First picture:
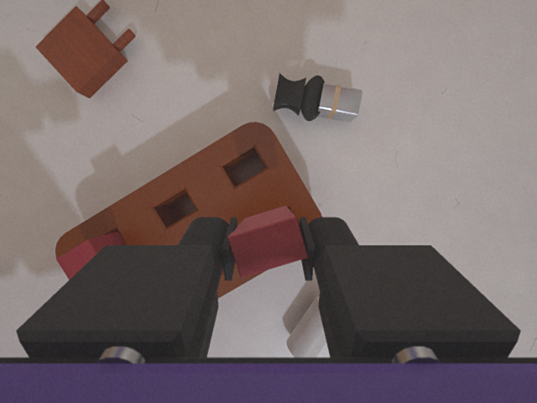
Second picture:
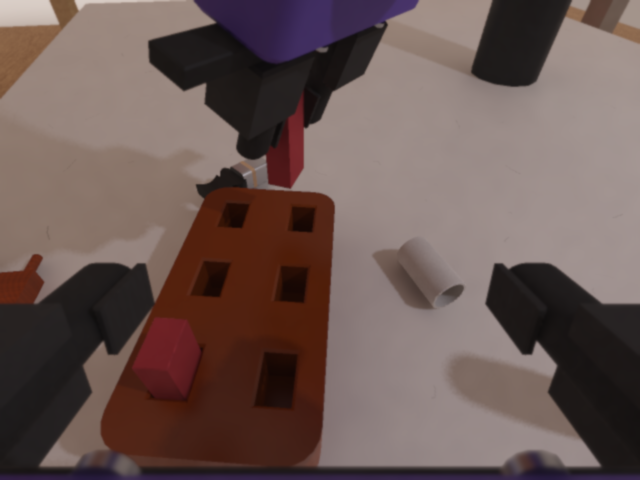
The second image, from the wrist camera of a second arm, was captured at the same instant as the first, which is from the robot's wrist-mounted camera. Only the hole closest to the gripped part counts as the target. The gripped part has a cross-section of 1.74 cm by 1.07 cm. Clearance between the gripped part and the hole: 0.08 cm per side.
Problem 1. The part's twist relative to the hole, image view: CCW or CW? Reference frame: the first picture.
CW
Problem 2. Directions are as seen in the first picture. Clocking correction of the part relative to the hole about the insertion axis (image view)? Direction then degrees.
CCW 14 deg
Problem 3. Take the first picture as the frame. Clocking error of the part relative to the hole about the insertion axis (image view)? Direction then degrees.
CW 14 deg
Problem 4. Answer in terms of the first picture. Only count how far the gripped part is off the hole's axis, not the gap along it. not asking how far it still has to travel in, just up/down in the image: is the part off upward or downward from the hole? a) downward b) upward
b
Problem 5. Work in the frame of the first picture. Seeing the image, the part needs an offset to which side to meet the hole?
The right
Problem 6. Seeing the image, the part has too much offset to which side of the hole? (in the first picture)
The left
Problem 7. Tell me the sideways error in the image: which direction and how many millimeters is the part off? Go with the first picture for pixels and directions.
Left, 5 mm
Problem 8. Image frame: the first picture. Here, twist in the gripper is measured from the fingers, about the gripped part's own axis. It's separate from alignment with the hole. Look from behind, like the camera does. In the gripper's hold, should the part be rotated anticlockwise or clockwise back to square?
It should be rotated clockwise by 17 degrees.
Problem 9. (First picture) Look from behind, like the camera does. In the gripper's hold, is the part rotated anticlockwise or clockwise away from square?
It's rotated anticlockwise by 17 degrees.
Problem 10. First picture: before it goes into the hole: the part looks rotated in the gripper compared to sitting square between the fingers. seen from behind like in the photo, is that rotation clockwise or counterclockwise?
counterclockwise
